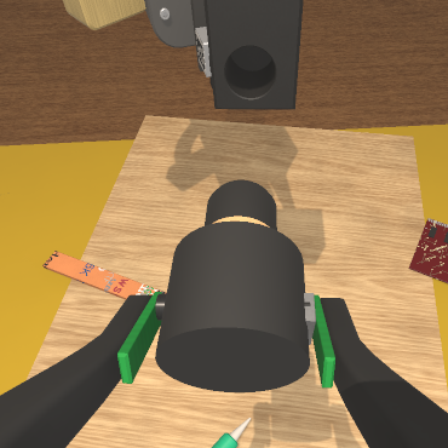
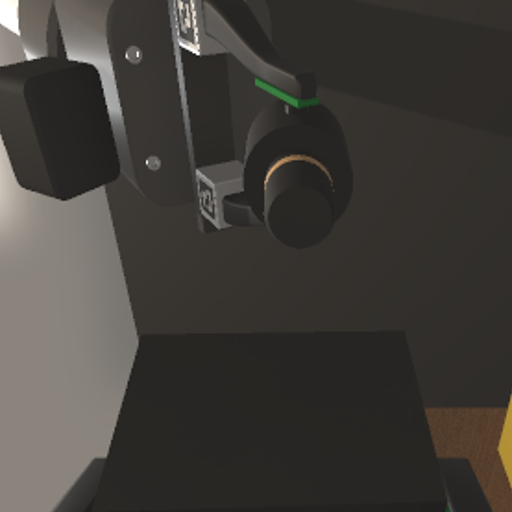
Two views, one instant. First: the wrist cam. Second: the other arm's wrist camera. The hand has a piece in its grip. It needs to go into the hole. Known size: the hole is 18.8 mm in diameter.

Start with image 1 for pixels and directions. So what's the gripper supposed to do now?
It's lined up and straight, so push it straight in.
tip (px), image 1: (242, 204)
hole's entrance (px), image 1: (250, 74)
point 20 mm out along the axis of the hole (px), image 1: (248, 103)
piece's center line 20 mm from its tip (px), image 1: (238, 261)
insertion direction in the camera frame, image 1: [0.03, -0.82, 0.57]
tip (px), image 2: (300, 218)
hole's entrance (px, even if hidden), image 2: (309, 400)
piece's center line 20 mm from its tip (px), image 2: (298, 186)
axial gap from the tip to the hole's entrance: 69.6 mm
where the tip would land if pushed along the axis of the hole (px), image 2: (310, 400)
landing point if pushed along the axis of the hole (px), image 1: (250, 74)
